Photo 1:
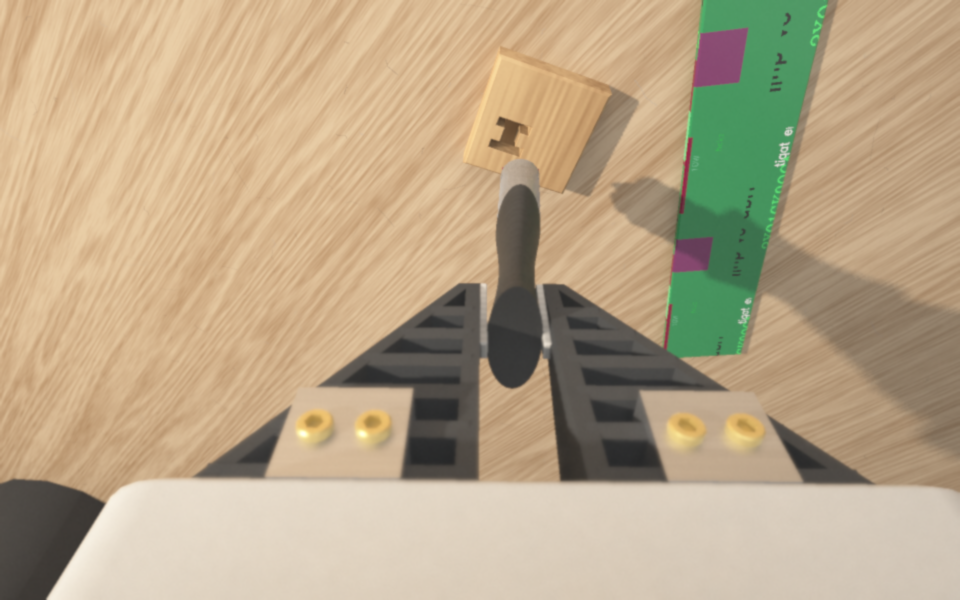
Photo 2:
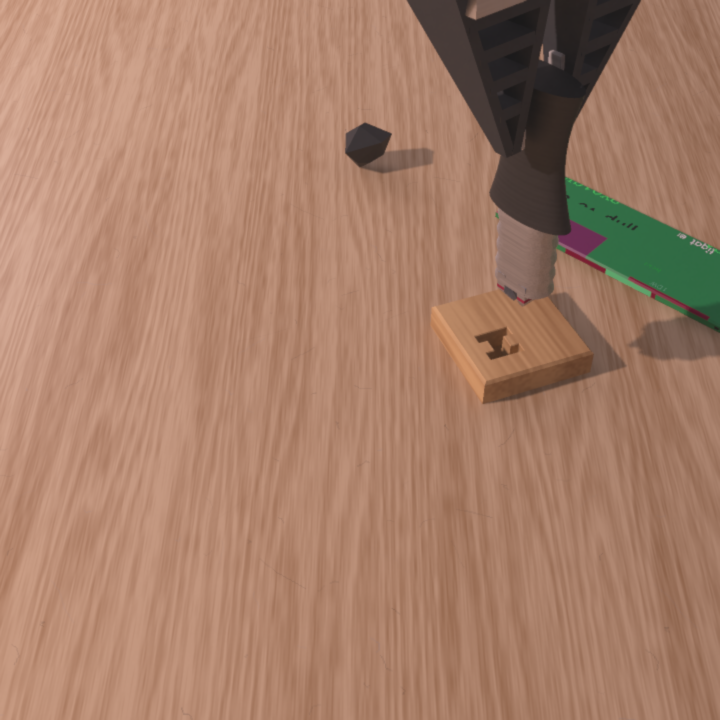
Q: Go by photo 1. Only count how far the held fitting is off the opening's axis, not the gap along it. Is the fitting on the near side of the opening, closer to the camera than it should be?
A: No

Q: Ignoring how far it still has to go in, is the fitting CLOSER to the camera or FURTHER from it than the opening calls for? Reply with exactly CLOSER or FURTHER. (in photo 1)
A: FURTHER

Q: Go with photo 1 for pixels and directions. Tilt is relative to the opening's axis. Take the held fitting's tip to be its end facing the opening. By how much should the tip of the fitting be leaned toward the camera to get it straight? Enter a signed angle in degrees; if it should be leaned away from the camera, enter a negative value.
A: 2°

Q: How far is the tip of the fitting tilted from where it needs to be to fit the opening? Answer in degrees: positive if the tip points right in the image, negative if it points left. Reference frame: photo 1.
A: +2°

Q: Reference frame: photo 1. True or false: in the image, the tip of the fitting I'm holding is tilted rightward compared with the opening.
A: True

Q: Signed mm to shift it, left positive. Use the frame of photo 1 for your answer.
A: 2.9 mm

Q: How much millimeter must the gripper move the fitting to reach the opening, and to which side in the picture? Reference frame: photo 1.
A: 2.9 mm to the left

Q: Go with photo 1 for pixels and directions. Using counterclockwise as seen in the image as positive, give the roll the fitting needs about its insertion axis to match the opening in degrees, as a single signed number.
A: -18
